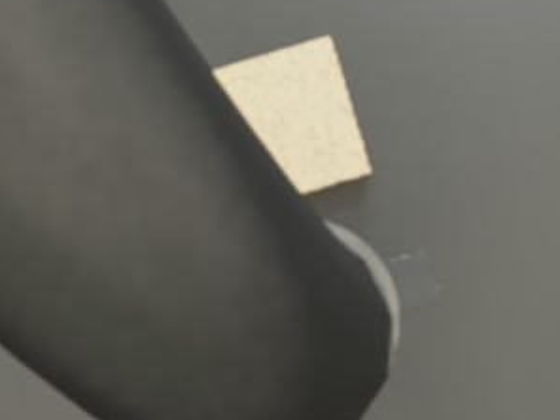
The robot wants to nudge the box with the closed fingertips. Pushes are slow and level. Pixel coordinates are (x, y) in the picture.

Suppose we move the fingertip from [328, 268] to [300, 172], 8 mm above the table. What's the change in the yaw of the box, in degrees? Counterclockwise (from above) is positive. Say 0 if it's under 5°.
0
